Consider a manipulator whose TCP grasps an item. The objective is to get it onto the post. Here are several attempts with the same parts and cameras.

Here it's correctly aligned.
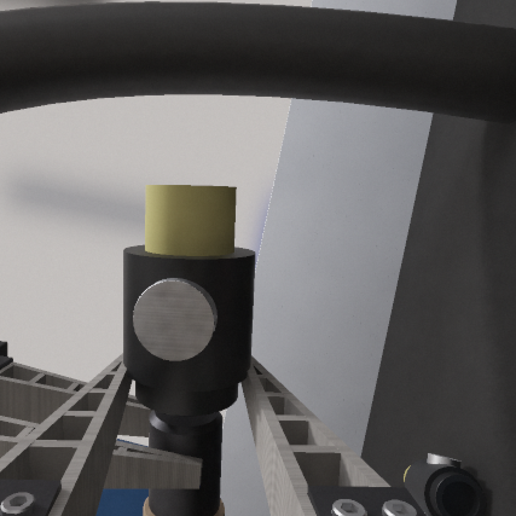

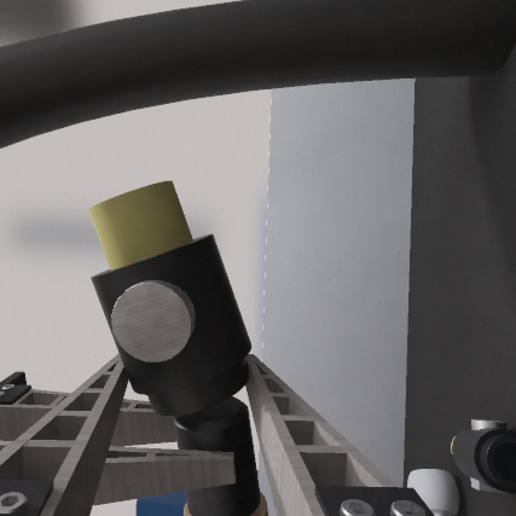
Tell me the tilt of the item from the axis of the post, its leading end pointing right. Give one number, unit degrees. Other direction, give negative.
11
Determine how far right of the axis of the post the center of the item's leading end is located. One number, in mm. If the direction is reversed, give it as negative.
-2
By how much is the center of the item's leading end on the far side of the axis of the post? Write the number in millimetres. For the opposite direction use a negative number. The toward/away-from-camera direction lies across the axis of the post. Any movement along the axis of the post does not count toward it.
3
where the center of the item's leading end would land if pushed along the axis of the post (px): (203, 404)
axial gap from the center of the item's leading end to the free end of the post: 5 mm

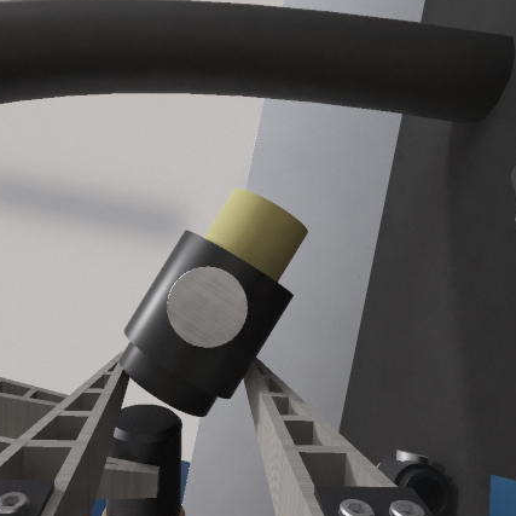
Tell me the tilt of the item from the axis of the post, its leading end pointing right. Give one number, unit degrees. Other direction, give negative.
-31
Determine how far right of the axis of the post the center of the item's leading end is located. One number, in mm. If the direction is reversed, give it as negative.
6
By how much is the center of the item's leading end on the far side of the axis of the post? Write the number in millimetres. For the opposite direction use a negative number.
3
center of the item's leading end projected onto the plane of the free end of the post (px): (162, 413)
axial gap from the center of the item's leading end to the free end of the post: 10 mm

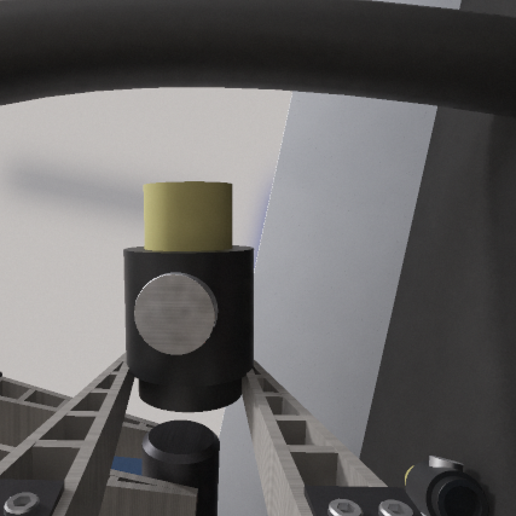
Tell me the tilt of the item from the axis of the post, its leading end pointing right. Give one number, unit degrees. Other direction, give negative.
2
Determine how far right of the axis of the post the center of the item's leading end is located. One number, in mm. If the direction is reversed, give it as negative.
3
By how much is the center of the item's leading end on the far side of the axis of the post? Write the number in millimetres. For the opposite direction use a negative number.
9
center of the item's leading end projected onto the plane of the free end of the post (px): (189, 422)
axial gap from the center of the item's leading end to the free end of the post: 12 mm

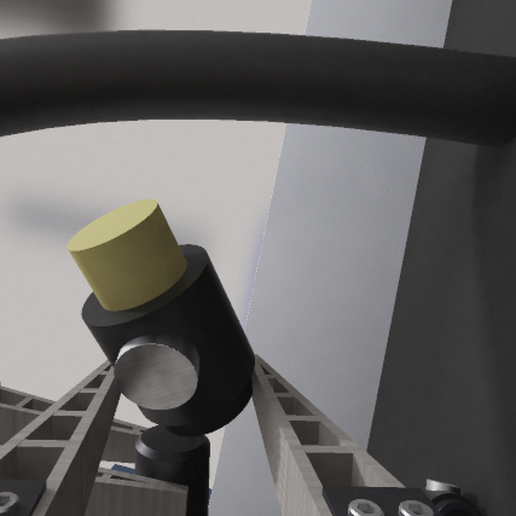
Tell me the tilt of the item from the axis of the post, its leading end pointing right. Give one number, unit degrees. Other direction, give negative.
25
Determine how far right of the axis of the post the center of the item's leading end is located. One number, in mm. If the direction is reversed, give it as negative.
11
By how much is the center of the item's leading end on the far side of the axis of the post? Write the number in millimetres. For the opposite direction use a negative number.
6
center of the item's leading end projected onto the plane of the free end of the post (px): (205, 430)
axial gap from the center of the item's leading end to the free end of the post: 12 mm

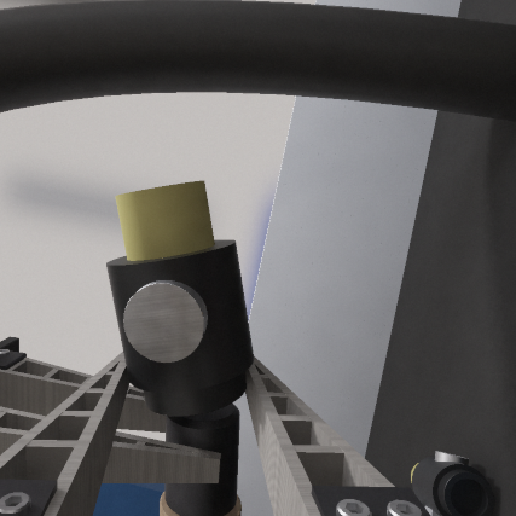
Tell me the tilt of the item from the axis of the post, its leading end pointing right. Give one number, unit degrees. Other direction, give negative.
11
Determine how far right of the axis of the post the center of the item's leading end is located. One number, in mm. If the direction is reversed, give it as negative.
-3
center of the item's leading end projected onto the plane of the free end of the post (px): (195, 406)
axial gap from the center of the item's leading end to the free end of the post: 5 mm

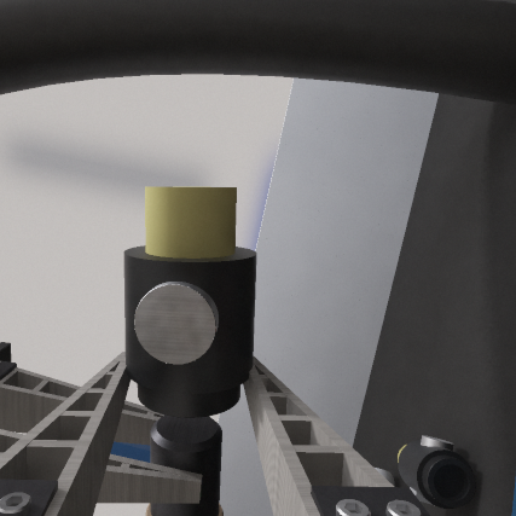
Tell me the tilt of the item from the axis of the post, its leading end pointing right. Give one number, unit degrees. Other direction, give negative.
1
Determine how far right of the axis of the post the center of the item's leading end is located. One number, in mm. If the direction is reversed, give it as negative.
1
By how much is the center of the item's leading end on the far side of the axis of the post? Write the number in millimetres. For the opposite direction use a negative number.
-2
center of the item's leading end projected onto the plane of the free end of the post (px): (188, 429)
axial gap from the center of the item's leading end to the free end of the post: 14 mm

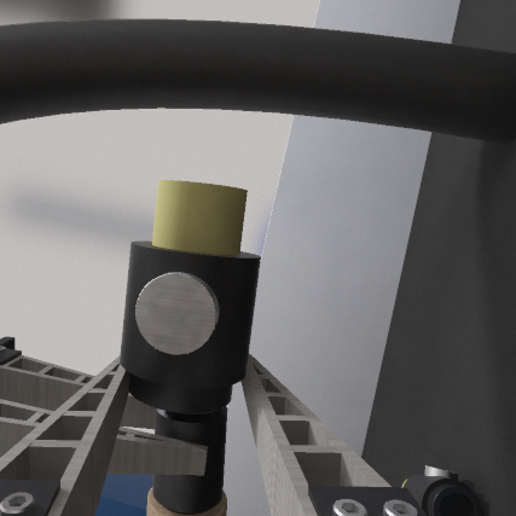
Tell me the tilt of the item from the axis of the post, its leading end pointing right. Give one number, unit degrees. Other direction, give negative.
-4
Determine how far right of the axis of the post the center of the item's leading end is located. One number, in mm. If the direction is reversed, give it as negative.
-4
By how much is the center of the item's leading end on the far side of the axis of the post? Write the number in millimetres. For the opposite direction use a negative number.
-6
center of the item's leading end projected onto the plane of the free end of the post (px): (179, 407)
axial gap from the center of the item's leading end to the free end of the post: 6 mm
